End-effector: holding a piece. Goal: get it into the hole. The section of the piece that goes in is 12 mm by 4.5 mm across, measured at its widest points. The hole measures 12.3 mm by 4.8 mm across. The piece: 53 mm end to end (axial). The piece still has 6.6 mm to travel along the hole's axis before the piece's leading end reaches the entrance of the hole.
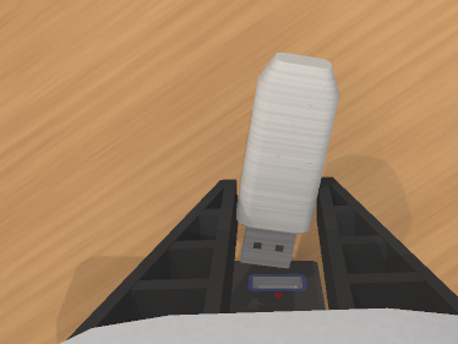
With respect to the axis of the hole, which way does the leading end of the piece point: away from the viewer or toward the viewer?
away
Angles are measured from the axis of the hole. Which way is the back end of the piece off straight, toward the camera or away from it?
Toward the camera, by 5°.
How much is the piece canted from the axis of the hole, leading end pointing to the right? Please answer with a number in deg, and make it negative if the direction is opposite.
-8
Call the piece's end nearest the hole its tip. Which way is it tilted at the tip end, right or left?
left
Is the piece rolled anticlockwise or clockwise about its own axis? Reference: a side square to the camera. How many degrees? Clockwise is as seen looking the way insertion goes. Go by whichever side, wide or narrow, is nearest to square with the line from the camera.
anticlockwise, 6°
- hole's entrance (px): (277,282)
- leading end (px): (264,260)
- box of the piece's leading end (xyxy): [240, 251, 289, 269]
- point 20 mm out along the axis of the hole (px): (279,210)
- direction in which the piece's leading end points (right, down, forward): [-0.17, 0.93, 0.34]
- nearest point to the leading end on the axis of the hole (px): (278,259)
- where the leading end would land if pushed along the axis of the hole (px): (264,283)
